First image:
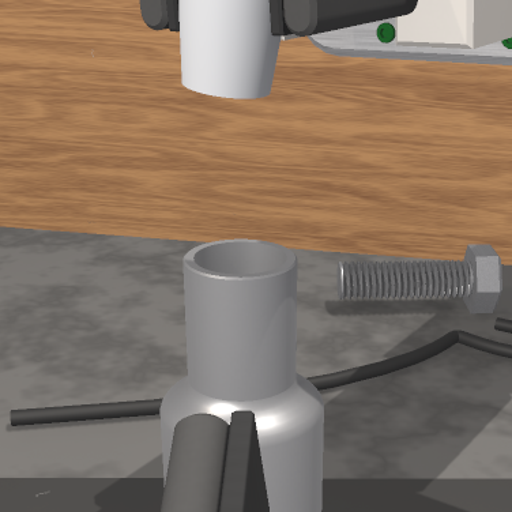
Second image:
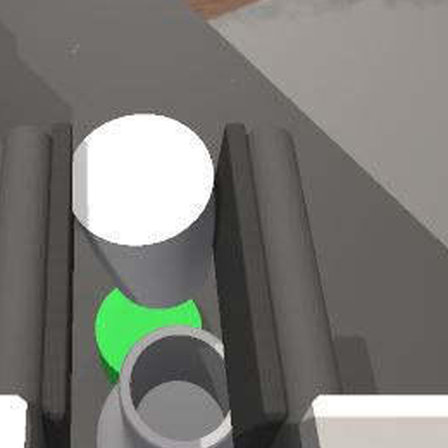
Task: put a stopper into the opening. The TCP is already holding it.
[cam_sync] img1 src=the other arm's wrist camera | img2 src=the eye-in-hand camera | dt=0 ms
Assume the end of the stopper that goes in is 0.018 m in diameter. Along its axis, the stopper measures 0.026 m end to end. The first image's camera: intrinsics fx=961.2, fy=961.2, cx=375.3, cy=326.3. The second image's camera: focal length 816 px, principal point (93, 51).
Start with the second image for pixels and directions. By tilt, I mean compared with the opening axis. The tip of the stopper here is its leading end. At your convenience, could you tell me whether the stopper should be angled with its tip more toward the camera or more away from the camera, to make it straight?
Toward
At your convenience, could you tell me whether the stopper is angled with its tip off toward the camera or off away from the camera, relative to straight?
Away
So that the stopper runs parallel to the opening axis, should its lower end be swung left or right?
Left
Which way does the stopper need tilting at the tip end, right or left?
Left
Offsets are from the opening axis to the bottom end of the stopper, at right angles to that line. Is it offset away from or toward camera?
Away
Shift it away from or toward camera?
Toward
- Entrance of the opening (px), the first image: (240, 257)
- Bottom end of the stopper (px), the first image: (226, 87)
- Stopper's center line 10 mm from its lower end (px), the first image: (230, 29)
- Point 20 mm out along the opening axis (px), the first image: (238, 159)
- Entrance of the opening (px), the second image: (181, 385)
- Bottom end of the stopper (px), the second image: (159, 259)
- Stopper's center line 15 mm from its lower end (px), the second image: (148, 214)
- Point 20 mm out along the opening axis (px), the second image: (182, 344)
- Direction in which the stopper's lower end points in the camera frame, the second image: [0.17, 0.61, 0.77]
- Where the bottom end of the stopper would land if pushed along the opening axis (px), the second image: (160, 344)
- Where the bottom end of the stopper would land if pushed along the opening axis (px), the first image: (230, 271)
